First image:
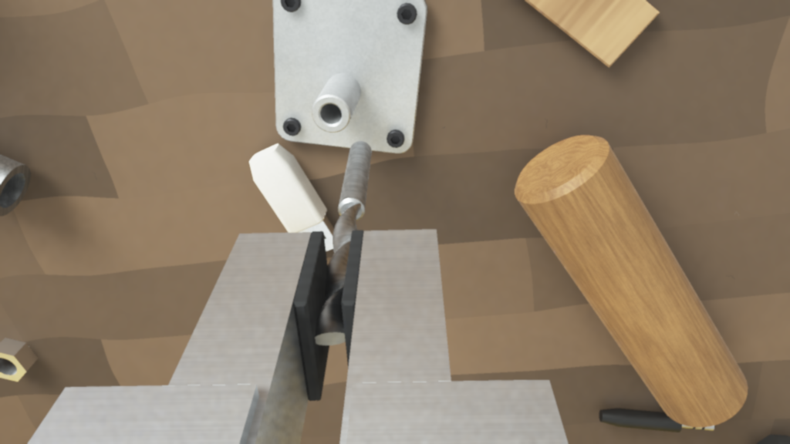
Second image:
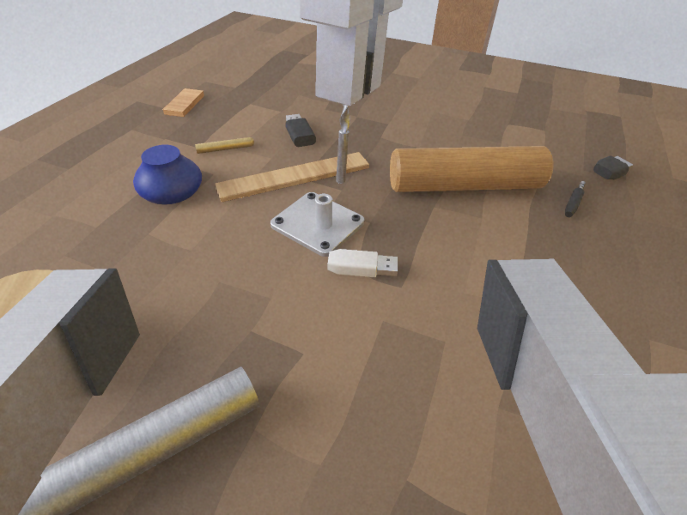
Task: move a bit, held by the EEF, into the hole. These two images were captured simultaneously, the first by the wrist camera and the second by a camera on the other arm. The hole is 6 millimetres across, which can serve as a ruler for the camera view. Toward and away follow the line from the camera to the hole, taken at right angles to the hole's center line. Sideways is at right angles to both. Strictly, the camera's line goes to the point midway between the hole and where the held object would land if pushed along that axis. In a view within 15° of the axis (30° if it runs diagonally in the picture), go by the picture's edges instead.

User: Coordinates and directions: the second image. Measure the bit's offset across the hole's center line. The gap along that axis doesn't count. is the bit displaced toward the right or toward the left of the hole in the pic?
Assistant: toward the right
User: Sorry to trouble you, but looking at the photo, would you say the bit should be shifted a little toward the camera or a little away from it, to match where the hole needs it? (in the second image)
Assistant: toward
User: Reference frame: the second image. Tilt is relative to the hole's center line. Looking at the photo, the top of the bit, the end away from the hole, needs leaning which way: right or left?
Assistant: left
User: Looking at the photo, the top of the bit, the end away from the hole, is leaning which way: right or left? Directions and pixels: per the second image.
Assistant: right
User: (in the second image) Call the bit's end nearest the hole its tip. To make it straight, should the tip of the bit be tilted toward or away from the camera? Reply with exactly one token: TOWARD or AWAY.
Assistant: AWAY
